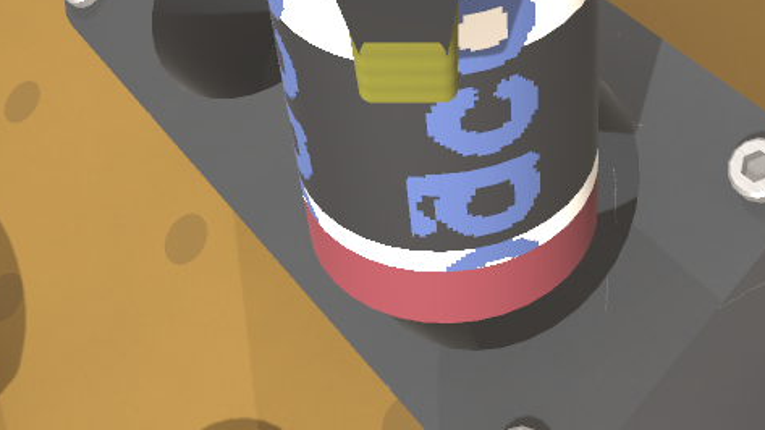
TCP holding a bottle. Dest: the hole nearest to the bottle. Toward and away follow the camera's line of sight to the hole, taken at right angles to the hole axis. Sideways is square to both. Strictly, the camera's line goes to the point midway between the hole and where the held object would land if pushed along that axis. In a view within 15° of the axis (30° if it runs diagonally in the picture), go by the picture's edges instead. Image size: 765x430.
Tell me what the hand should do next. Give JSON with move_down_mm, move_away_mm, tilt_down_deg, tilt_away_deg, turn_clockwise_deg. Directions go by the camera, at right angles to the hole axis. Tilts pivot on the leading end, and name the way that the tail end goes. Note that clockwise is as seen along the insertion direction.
{"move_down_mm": -4.9, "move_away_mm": 4.2, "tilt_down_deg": 32, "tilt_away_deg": 2, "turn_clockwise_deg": 0}

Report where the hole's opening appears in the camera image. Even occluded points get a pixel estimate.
(491, 191)

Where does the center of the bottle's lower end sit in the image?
(454, 219)

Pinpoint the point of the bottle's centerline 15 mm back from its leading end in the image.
(445, 116)

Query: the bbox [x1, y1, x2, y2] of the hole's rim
[355, 48, 638, 350]

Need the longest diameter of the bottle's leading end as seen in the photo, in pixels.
247 px

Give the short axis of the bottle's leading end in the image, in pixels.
184 px

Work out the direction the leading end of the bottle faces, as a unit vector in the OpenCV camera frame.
[0.05, 0.80, 0.59]

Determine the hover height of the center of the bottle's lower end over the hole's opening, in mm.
9 mm

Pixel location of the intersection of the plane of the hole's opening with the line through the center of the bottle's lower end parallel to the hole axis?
(491, 245)

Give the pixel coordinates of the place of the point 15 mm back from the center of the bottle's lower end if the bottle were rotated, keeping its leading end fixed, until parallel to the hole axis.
(384, 171)

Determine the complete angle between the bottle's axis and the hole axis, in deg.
32.1°
